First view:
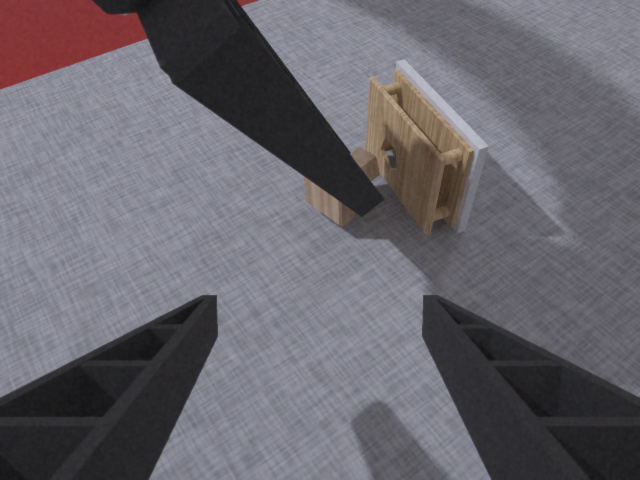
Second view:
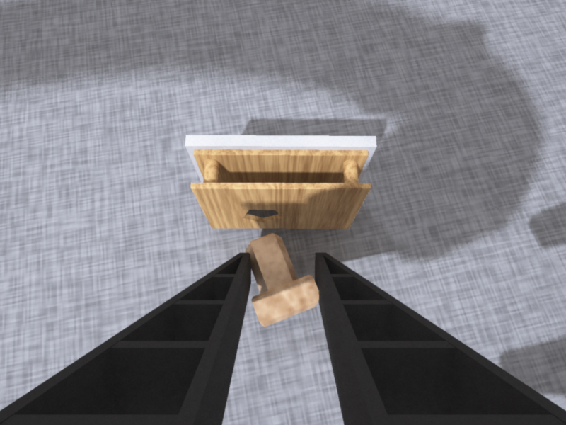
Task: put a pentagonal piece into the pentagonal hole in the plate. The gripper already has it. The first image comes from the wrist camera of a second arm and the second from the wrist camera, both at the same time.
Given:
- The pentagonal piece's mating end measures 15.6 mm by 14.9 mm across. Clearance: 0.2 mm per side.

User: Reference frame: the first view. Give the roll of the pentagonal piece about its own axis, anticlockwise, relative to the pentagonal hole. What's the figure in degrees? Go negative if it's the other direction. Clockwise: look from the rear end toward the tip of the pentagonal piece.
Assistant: 1
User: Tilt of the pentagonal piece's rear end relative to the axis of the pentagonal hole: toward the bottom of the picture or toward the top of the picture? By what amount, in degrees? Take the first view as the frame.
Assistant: 16° down
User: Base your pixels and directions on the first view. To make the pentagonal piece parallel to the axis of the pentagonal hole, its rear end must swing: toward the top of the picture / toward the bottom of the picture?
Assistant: up
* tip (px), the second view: (262,241)
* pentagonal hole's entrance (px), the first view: (388,155)
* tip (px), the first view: (368,161)
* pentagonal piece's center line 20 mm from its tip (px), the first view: (337,184)
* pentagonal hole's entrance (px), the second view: (262,215)
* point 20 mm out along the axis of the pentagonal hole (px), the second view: (261,264)
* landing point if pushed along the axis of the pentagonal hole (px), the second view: (262,215)
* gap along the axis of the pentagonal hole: 11 mm
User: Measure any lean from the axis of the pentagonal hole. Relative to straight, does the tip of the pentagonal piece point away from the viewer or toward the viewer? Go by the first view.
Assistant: away
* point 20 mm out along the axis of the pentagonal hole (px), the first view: (349,167)
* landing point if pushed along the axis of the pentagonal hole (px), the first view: (389,155)
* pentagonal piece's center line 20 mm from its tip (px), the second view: (280,288)
